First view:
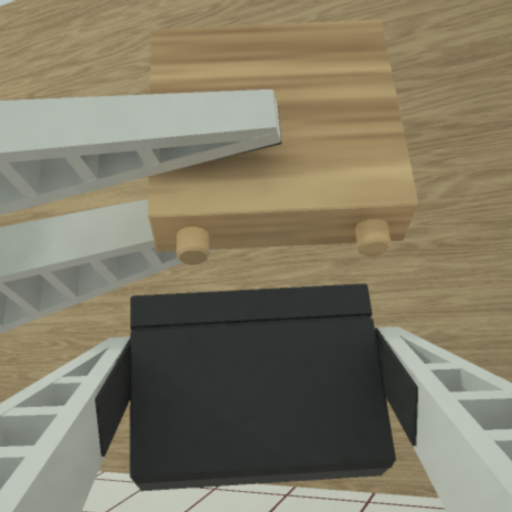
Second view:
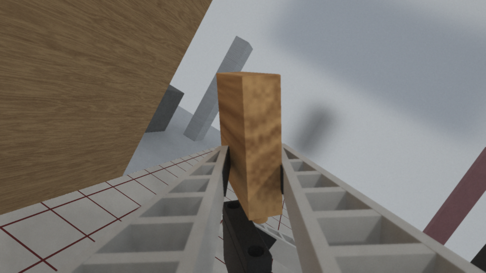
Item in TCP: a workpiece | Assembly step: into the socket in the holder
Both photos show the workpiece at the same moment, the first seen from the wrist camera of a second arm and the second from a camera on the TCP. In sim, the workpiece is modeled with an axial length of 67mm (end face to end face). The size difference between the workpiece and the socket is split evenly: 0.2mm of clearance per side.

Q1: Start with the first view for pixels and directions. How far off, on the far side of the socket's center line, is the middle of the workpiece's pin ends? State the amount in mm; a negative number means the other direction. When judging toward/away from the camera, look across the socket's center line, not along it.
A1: -4

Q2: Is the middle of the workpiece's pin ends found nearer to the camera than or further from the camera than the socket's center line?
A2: nearer

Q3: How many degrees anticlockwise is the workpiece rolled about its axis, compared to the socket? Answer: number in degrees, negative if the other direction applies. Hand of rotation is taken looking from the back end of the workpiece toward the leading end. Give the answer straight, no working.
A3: -1

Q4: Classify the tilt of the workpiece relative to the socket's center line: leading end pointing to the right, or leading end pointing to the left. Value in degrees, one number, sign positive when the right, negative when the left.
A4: -1

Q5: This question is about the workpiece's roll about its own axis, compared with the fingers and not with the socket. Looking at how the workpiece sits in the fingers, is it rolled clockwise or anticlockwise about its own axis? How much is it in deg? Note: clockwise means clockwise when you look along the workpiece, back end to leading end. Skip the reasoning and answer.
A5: anticlockwise, 15°

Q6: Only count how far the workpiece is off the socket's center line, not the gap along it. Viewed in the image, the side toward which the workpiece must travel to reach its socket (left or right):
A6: Left

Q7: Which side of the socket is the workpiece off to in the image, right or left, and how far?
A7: Right, 9 mm

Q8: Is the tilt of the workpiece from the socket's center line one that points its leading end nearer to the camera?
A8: yes
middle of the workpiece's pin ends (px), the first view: (283, 253)
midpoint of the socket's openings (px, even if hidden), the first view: (249, 299)
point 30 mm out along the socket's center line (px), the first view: (240, 191)
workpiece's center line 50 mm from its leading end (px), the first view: (269, 91)
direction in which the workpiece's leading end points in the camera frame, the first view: [0.05, 0.90, -0.44]
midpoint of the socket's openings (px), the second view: (243, 224)
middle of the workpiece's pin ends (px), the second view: (248, 200)
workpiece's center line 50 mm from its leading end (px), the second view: (243, 108)
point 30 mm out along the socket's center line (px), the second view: (242, 170)
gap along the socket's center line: 9 mm
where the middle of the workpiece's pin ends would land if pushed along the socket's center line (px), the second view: (248, 214)
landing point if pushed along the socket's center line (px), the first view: (287, 287)

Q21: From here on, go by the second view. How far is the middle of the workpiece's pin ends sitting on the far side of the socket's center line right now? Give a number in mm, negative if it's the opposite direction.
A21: 10

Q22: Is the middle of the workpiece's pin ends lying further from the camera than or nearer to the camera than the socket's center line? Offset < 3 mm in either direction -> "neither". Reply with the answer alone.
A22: further
